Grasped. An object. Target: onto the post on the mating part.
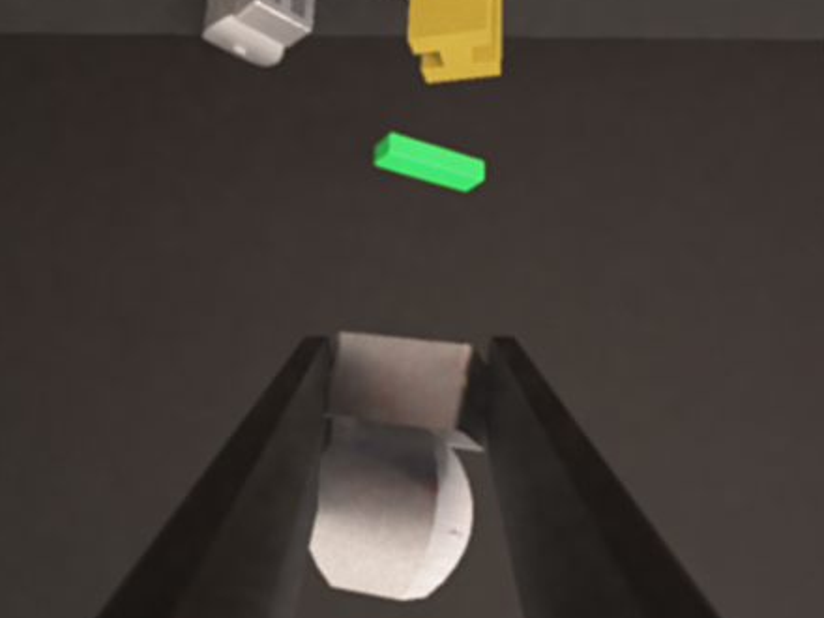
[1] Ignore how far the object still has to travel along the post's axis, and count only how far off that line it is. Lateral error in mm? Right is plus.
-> -4.6 mm
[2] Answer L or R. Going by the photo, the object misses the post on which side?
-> L
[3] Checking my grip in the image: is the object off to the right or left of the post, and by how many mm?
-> Left, 4.6 mm
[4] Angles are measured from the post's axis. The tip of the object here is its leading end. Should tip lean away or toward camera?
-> away
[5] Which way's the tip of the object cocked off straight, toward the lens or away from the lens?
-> Toward
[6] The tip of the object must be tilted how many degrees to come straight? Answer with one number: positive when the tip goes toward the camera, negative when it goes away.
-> -2°
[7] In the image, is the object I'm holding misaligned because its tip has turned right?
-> Yes
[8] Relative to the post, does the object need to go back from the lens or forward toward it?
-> Forward toward the lens, 1.4 mm.
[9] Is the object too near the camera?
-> No
